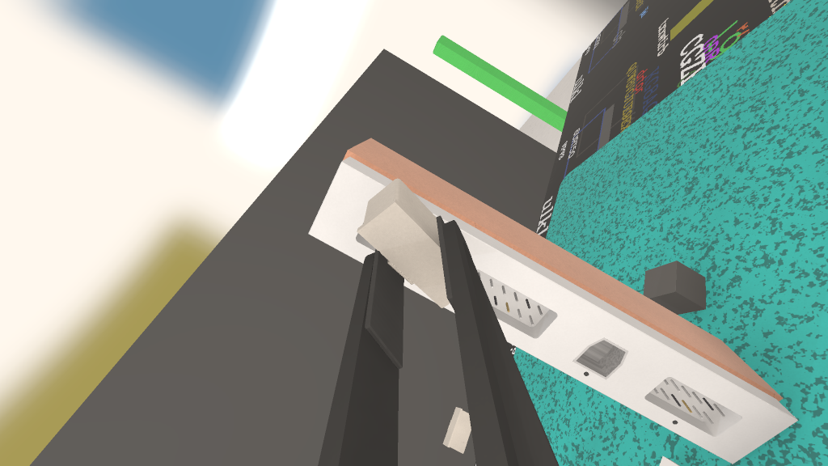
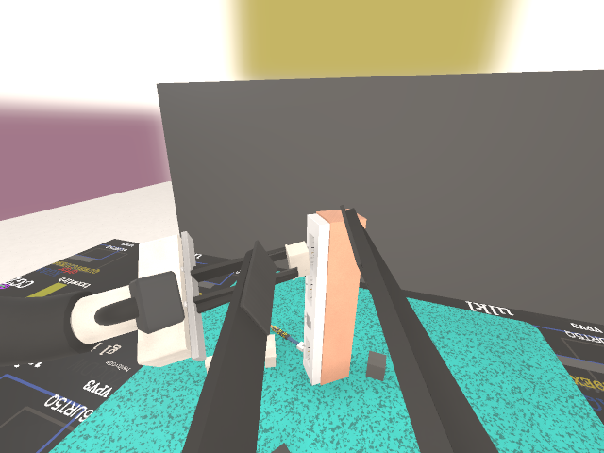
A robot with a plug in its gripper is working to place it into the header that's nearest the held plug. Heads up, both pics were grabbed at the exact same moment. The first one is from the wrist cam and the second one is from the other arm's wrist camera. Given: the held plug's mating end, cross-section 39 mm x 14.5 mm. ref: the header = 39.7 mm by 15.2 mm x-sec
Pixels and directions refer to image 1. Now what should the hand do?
Tilt the plug's tail end 10° left and 8° closer to the camera, pivoting on its leading end. Roll it 21° counterclockwise, as seen from its tail end. Shift the plug 2.2 mm left and 14.3 mm farther from the camera. Then guide it straight in.

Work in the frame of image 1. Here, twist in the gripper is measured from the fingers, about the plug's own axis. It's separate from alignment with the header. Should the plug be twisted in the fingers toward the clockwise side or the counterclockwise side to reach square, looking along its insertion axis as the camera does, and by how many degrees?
the clockwise side, 15 degrees
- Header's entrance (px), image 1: (406, 249)
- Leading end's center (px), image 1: (419, 227)
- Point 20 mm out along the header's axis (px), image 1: (398, 272)
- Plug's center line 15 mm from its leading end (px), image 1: (420, 251)
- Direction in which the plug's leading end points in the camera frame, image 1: [-0.01, -0.53, 0.85]
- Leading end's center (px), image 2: (307, 258)
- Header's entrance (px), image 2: (311, 251)
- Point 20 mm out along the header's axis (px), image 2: (293, 254)
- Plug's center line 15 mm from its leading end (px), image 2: (293, 262)
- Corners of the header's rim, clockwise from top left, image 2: (309, 232), (314, 237), (313, 271), (308, 264)
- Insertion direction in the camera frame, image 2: [0.94, -0.10, 0.32]
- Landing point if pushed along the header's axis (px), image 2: (316, 256)
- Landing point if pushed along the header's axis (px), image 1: (421, 218)
